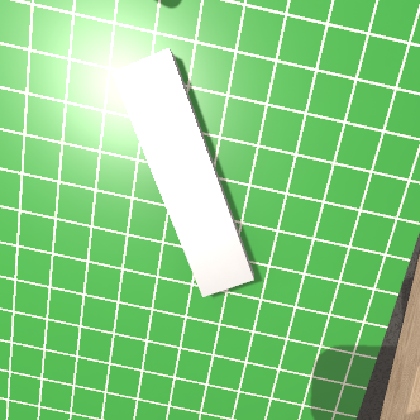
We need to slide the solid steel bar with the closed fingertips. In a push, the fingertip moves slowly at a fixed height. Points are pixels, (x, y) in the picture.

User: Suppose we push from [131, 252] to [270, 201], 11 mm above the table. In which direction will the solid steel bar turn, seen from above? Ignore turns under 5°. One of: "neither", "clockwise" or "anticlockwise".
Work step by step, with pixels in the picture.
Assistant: In the picture, it goes mostly right.
The center of mass is at [189, 182].
The push's line passes below the center of mass.
Pushing right, below the center of mass, turns it counterclockwise.
Answer: anticlockwise
